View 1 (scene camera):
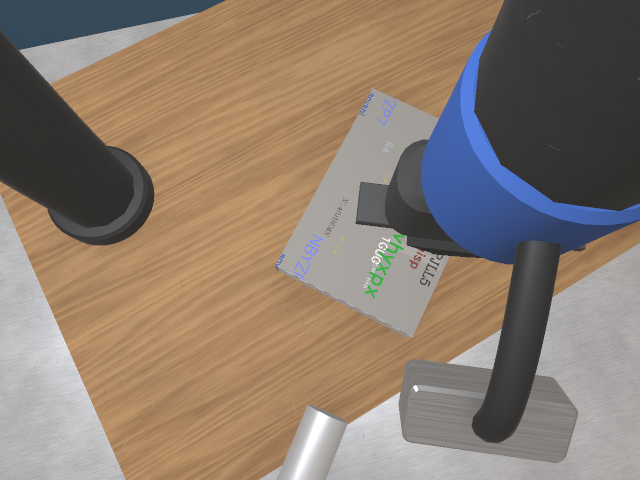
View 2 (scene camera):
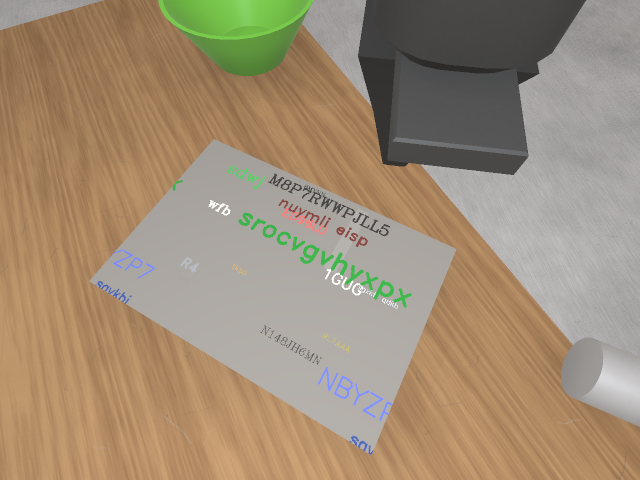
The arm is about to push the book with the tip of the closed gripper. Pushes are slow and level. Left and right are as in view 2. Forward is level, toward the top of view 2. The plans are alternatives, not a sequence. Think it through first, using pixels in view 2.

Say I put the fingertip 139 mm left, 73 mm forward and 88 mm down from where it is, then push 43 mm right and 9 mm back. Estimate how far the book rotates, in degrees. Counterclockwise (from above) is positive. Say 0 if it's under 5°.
Center of mass: (278, 270)
Path: (177, 158) to (233, 168)
Looking along the push, its line passes 70 mm left of the center of mass.
Pushing on the left turns it clockwise.
Answer: -10

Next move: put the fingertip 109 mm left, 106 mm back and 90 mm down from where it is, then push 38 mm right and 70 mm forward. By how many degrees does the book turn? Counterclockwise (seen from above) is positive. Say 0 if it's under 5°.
Center of mass: (278, 270)
Path: (175, 430) to (257, 300)
The line of the push goes through the center of mass.
That leaves almost no lever to turn it.
Answer: 0

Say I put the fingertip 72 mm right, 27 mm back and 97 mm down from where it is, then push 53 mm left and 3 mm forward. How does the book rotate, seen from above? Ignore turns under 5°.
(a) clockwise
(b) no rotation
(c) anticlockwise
Center of mass: (278, 270)
Path: (481, 289) to (398, 285)
Looking along the push, its line passes 4 mm left of the center of mass.
That leaves almost no lever to turn it.
Answer: b

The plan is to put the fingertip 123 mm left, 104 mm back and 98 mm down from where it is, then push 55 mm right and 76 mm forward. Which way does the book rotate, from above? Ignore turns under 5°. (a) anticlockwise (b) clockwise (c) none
Center of mass: (278, 270)
Path: (155, 424) to (264, 292)
The line of the push goes through the center of mass.
That leaves almost no lever to turn it.
Answer: c

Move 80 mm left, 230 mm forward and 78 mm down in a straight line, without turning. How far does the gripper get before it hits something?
Path of the gripper's tip: (393, 160) to (268, 16)
Height above the table: 103 mm to 25 mm
After 178 mm, a finger hits the bowl at (282, 28).
Answer: About 178 mm

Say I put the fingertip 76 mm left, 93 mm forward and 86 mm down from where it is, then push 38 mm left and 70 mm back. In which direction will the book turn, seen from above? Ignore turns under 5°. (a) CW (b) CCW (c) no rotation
Center of mass: (278, 270)
Path: (263, 136) to (199, 216)
Looking along the push, its line passes 66 mm right of the center of mass.
Pushing on the right turns it counterclockwise.
Answer: b

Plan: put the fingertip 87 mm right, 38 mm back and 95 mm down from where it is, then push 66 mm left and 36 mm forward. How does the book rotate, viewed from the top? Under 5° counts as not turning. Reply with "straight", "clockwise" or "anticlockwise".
Center of mass: (278, 270)
Path: (510, 306) to (400, 253)
Looking along the push, its line passes 50 mm right of the center of mass.
Pushing on the right turns it counterclockwise.
Answer: anticlockwise
